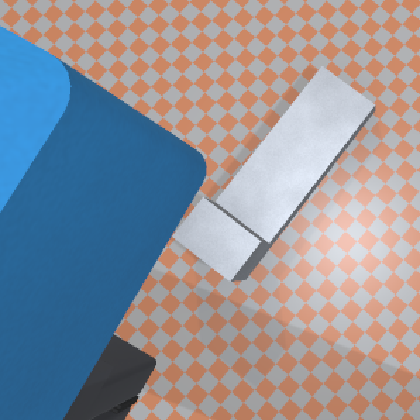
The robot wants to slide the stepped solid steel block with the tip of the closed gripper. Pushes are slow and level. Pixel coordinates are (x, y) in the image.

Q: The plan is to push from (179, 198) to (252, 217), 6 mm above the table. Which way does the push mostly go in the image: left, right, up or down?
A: right

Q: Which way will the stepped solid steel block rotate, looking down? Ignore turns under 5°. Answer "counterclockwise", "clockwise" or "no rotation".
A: counterclockwise
